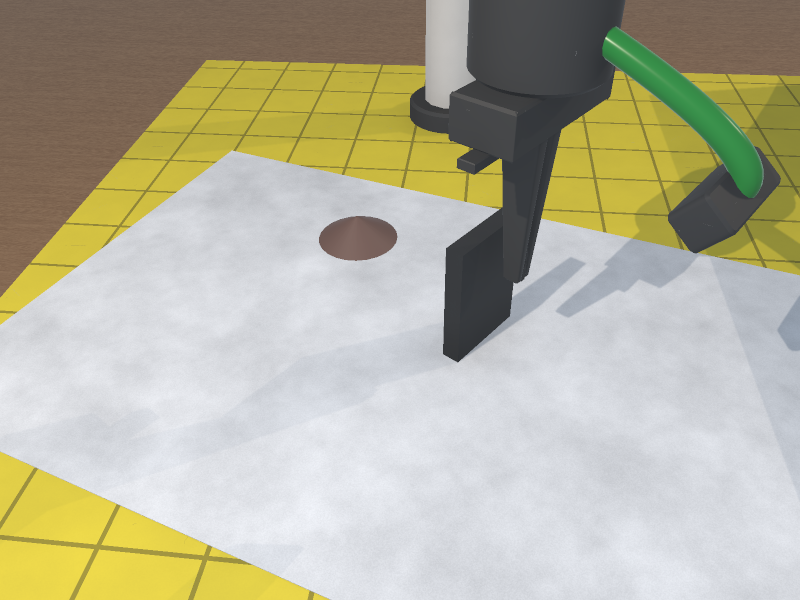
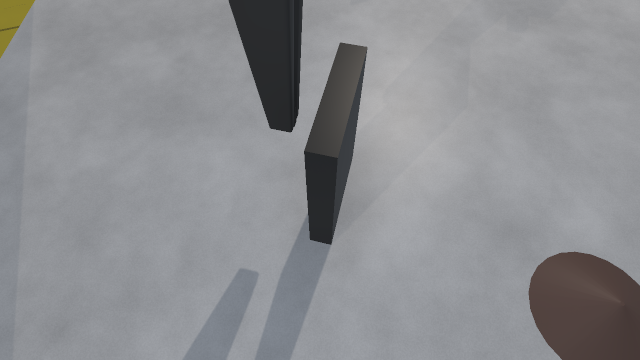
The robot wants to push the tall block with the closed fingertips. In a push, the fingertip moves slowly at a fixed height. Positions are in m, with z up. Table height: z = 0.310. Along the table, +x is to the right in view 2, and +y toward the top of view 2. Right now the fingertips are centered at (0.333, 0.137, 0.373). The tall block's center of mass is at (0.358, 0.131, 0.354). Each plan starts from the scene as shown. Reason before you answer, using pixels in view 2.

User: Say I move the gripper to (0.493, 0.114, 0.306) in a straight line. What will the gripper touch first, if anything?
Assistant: Path of the gripper's tip: (284, 122) to (555, 224)
Height above the table: 0.063 m to -0.004 m
After 0.013 m, a finger hits the tall block at (321, 101).
Answer: The tall block

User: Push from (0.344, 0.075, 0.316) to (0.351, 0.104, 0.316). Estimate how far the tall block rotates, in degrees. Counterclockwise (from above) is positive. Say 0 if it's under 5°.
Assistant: Center of mass: (335, 155)
Path: (309, 284) to (322, 233)
The line of the push goes through the center of mass.
That leaves almost no lever to turn it.
Answer: 0

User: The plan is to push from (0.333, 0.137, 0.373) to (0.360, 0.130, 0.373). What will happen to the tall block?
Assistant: Center of mass: (335, 155)
Path: (284, 122) to (341, 133)
The push is 0.063 m up, and the edge of the base is 0.006 m past the center of mass.
Tipping takes table friction over about 0.1, and most tables have more.
Answer: It starts to tip over.

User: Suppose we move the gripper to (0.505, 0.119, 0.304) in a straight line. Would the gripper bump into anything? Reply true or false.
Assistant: Path of the gripper's tip: (284, 122) to (571, 218)
Height above the table: 0.063 m to -0.006 m
After 0.013 m, a finger hits the tall block at (321, 100).
Answer: true
